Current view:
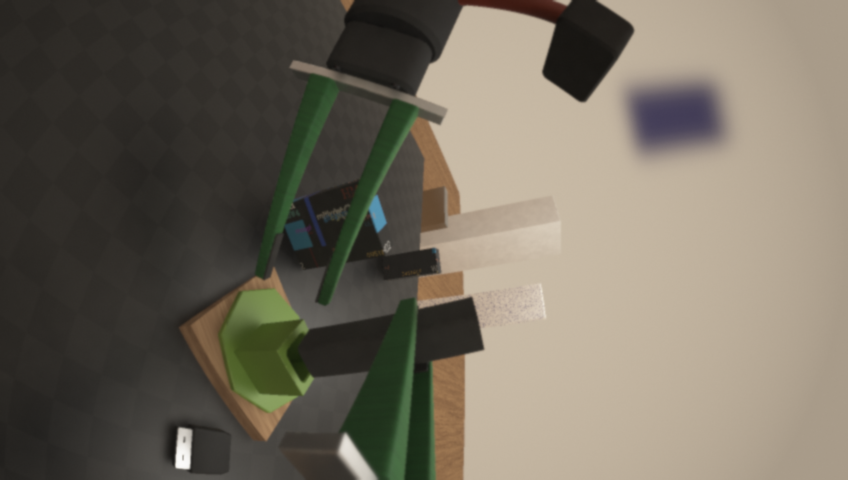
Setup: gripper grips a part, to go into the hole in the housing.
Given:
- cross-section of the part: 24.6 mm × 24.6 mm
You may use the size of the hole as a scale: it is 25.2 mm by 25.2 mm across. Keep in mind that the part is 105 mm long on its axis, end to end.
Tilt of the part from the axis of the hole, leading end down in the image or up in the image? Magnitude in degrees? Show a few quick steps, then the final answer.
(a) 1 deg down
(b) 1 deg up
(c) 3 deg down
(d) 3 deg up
Leading end at (311, 353)
50 mm back along its center line: (386, 341)
If it were straight, that would be at (384, 346)
The difference has a component of 4.5 px up in the image
At about 1.71 px/mm, that's 4.5 / 1.71 = 2.6 mm
Its rear end leans asin(2.6 / 50) = 3° that way, so its leading end points down in the image
Answer: c
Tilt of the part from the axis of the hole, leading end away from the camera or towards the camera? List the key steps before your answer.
Leading end at (311, 353)
50 mm back along its center line: (386, 341)
If it were straight, that would be at (384, 346)
The difference has a component of 3.1 px away from the camera
At about 0.64 px/mm, that's 3.1 / 0.64 = 4.8 mm
Its rear end leans asin(4.8 / 50) = 6° that way, so its leading end points towards the camera
Answer: Towards
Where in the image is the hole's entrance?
(303, 356)
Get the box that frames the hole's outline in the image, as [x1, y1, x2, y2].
[285, 330, 318, 383]
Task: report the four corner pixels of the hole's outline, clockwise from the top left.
(303, 330), (318, 360), (303, 383), (285, 352)
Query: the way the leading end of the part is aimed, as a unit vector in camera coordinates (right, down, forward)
[-0.97, 0.24, 0.10]
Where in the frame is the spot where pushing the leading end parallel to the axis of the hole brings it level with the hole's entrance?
(301, 353)
